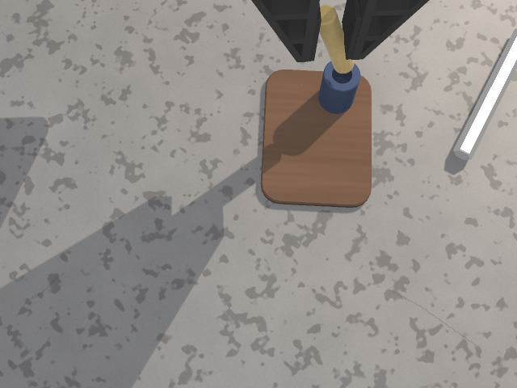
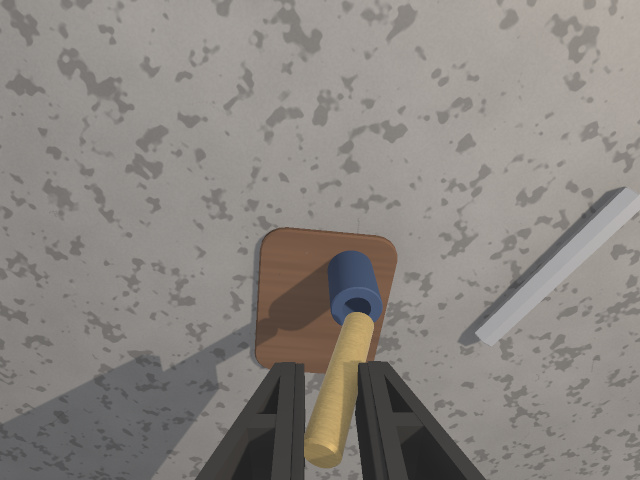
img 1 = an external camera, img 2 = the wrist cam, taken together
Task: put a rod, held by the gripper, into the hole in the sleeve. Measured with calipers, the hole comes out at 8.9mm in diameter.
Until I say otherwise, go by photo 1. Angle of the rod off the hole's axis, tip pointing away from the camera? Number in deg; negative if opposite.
6

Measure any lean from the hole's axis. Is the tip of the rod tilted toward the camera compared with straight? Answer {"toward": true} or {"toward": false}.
{"toward": false}

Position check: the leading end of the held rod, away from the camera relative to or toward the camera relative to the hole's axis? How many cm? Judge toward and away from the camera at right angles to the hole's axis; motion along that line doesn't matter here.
Away, 0.1 cm

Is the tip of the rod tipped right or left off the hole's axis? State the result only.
Right

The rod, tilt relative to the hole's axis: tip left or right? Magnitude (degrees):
Right, 16°
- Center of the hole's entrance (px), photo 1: (342, 74)
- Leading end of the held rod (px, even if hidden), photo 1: (344, 65)
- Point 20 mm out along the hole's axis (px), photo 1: (348, 51)
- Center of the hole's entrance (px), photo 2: (356, 309)
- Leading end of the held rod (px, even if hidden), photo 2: (359, 322)
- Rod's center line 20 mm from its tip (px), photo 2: (344, 373)
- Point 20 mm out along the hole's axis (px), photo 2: (364, 356)
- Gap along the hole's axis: 0.7 cm
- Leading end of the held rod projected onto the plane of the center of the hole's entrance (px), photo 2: (357, 307)
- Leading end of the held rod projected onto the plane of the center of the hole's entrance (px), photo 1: (342, 73)

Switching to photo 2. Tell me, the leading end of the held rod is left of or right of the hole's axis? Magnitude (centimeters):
0.0 cm
